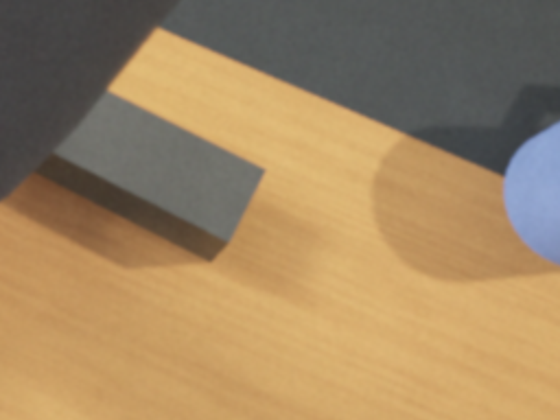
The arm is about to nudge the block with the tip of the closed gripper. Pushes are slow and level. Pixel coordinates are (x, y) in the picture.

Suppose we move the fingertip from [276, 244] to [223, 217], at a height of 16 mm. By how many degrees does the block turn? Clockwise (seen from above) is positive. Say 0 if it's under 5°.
0
